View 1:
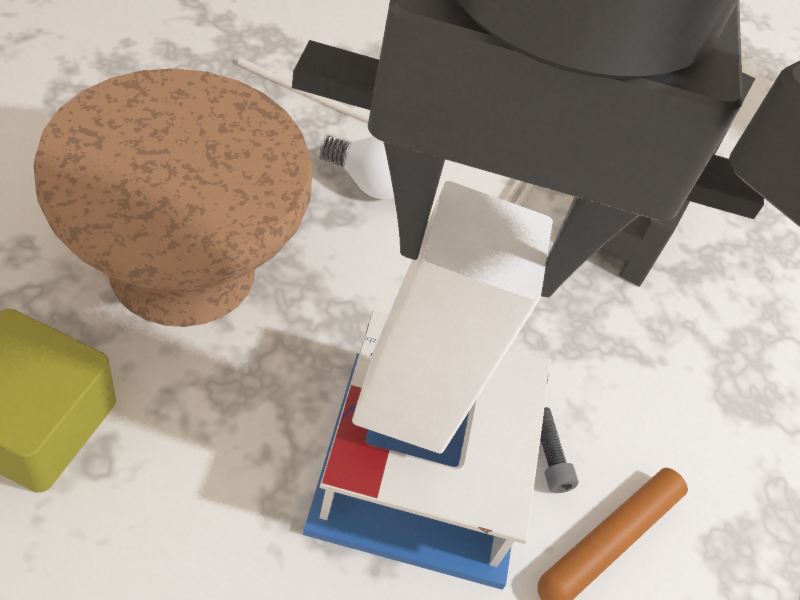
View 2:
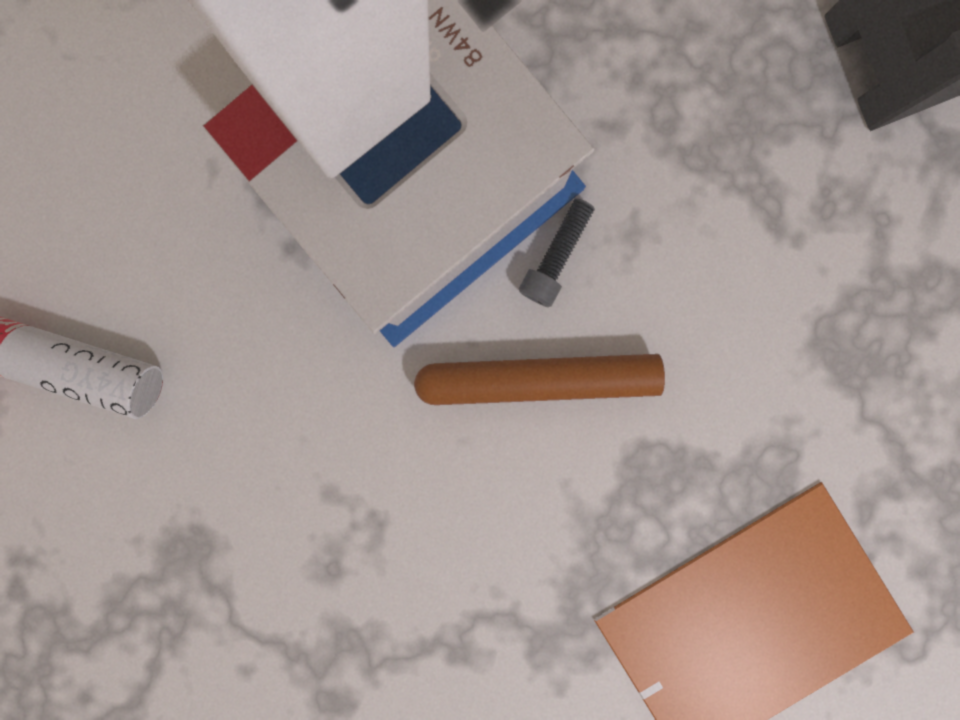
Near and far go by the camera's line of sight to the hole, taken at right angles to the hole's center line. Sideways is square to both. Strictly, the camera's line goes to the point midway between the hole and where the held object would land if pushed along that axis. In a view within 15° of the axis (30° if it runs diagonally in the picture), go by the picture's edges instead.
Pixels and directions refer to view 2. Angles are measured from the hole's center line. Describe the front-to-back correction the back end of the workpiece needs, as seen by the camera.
Leaning away from the camera
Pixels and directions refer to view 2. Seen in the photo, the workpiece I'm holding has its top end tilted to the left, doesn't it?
No
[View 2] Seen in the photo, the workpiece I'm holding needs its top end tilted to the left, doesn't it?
Yes
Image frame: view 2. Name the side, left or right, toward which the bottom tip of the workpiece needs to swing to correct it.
right
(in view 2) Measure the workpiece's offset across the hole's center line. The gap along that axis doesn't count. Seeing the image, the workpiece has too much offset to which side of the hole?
The left
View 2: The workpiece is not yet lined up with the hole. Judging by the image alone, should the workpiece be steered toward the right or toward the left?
Toward the right
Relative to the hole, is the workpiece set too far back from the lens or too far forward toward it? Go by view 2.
Too far back from the lens, 6.0 mm.
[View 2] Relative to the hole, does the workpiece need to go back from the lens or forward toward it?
Forward toward the lens, 6.0 mm.
